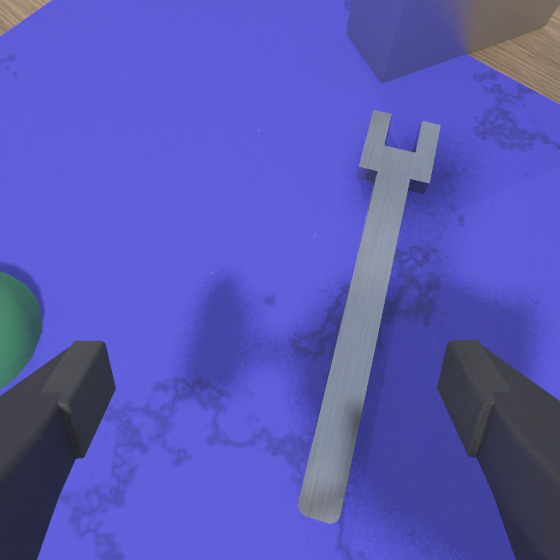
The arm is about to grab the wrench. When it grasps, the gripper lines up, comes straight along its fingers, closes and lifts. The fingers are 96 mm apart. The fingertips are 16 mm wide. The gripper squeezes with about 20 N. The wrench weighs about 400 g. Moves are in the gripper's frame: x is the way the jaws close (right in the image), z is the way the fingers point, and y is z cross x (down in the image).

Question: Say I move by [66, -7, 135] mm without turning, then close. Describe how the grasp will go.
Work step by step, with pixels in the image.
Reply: Open fingertips: [308, 196] and [481, 196]
Their height above the table: 11 mm
Way in: clear.
The fingers overlap it by 9 mm from their tips.
Width at the pads: 22 mm
Once gripped, the pads press on it about 25° from head-on.
Weight: about 400 g
Center of mass: [371, 269]
That's more twist than the pads can resist.
Answer: It swings in the fingers, since they grip too far from its center of mass.
